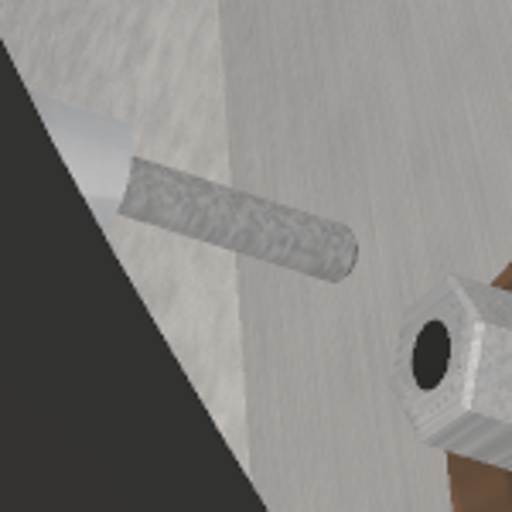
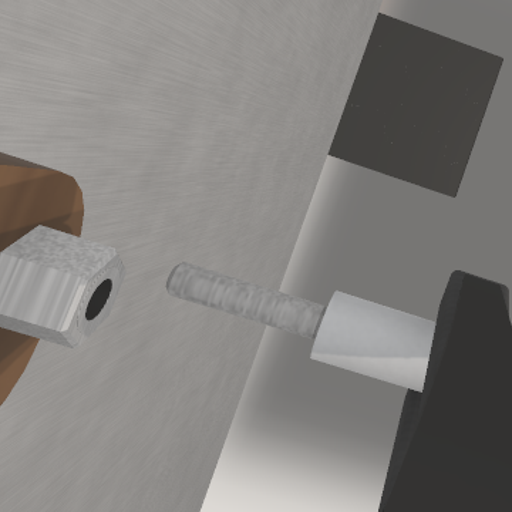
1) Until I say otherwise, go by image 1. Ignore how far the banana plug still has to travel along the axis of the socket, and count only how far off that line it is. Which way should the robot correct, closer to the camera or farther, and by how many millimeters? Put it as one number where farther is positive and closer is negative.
-6.4 mm
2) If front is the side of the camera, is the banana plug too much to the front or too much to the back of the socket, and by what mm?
Too much to the back, 6.4 mm.
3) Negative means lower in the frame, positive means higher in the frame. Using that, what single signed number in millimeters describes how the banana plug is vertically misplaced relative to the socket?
+4.4 mm
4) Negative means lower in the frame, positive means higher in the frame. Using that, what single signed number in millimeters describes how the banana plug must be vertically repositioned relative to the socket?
-4.4 mm
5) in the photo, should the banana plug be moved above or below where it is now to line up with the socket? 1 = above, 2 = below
2
